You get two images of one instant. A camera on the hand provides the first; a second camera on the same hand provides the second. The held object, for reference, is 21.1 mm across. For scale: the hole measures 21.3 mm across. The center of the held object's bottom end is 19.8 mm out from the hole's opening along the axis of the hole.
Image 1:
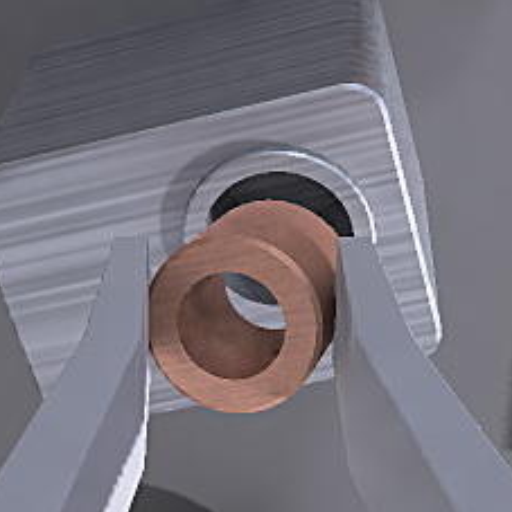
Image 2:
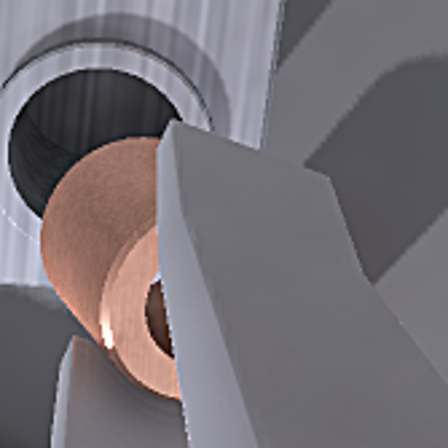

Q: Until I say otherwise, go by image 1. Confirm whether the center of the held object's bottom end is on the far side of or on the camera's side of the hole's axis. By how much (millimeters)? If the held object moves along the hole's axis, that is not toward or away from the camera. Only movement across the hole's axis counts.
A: 4.4 mm to the camera's side
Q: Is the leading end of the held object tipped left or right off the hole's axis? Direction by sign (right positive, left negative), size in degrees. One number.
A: 11
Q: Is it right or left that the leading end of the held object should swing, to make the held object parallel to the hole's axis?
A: Left
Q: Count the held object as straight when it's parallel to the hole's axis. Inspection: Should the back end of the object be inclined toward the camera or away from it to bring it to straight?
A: The back end should be inclined 15° away from the camera.
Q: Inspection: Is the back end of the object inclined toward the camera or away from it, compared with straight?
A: The back end is inclined 15° toward the camera.
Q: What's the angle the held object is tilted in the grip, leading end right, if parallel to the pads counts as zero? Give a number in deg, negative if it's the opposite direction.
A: 15
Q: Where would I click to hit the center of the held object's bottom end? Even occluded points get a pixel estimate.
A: (272,281)
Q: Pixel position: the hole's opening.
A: (278,240)
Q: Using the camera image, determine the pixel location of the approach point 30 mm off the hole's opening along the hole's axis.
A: (269,352)
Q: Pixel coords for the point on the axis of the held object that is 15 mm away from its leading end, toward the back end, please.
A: (245,310)
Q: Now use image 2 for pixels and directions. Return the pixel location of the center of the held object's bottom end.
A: (135,232)
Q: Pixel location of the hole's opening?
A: (98,155)
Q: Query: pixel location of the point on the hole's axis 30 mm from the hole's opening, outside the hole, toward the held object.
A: (95,258)
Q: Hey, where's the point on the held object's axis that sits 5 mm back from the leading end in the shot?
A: (150,247)
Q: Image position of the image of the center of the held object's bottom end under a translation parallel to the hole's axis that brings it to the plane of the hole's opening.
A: (134,166)
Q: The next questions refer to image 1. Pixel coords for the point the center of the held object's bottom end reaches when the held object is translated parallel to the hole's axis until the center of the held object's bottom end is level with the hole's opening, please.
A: (277,212)
